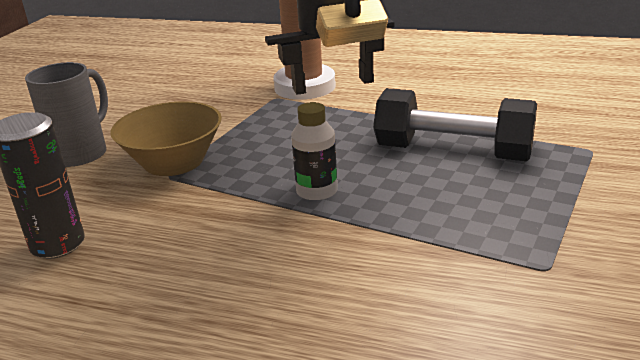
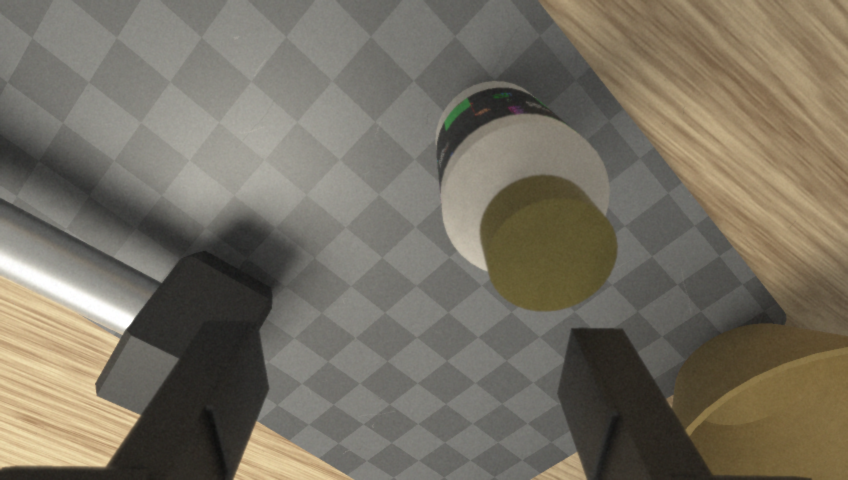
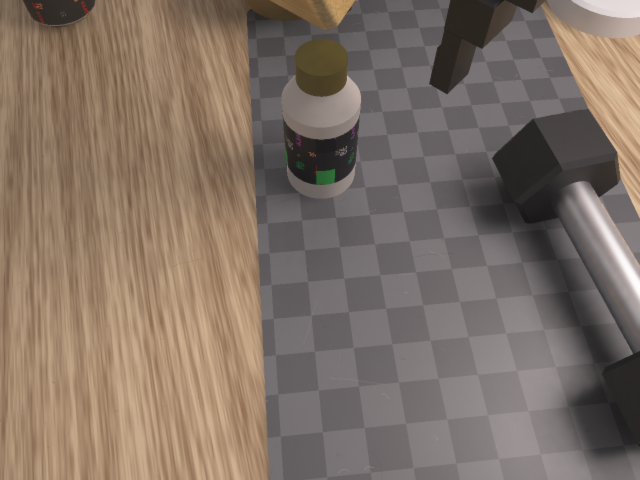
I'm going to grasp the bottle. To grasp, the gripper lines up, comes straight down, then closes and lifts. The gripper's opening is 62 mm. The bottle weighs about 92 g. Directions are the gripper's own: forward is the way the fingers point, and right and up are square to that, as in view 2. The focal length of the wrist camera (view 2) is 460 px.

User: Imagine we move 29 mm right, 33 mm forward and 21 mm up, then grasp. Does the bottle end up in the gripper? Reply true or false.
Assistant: true

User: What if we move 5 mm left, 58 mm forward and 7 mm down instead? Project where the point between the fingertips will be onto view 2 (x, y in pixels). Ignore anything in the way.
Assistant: [402, 251]

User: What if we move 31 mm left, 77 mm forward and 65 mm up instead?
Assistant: [315, 1]

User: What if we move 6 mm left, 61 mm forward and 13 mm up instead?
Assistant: [397, 190]

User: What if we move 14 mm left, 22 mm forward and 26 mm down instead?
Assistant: [363, 377]

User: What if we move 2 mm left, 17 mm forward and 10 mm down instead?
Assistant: [405, 343]

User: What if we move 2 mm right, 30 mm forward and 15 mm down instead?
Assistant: [421, 326]

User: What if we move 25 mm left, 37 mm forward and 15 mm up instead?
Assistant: [321, 215]
